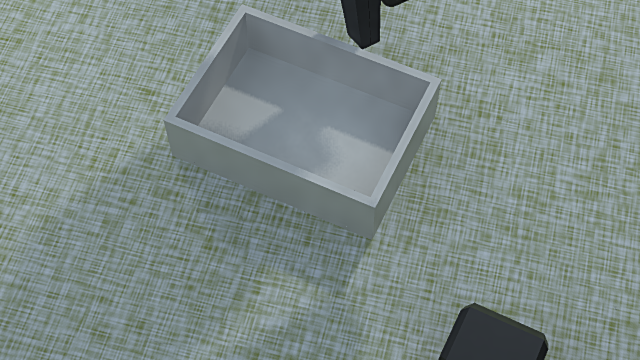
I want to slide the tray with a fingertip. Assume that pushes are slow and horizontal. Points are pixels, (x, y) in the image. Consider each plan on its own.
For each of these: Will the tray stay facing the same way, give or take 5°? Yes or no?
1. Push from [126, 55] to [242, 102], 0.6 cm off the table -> Yes
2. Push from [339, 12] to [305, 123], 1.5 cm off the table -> Yes
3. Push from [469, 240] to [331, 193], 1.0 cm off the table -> No
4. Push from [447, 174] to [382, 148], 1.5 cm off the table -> Yes
